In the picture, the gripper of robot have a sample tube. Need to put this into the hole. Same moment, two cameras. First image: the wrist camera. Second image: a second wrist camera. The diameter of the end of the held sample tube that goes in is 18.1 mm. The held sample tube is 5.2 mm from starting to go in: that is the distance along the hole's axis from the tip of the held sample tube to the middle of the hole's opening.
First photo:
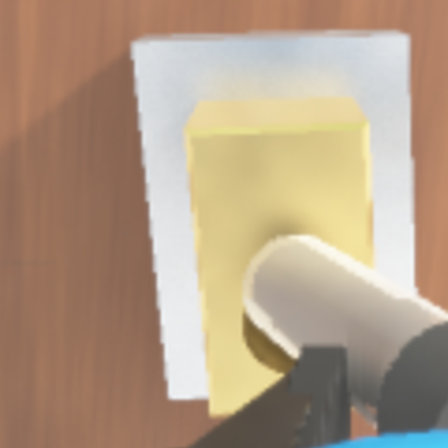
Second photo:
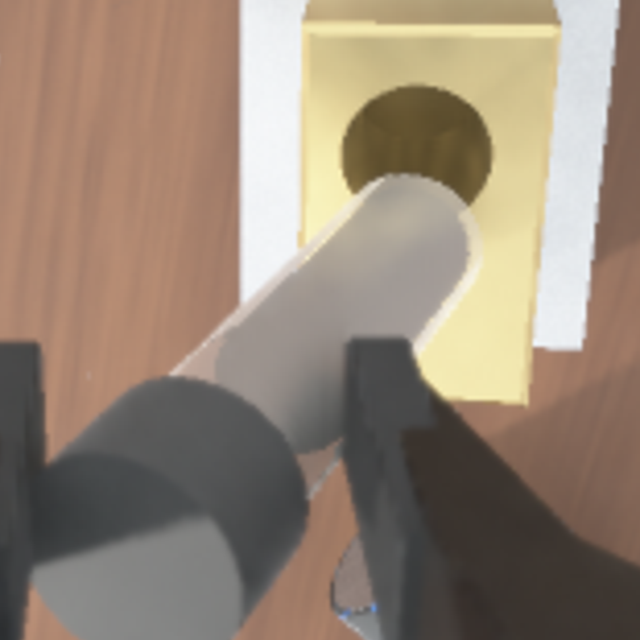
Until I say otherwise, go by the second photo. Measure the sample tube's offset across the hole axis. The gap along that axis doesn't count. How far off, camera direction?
9.1 mm too far from the camera.

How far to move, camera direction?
9.1 mm toward the camera.
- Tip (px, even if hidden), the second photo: (413, 239)
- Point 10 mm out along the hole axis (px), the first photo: (297, 344)
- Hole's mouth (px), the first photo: (295, 326)
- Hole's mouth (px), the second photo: (415, 157)
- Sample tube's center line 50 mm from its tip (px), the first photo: (416, 373)
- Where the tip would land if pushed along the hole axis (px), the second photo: (414, 223)
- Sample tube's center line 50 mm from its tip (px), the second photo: (250, 423)
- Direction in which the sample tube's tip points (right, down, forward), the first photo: [-0.46, -0.26, 0.85]
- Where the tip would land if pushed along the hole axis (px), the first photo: (291, 277)
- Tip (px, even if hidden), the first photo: (292, 285)
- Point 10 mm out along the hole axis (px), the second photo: (415, 185)
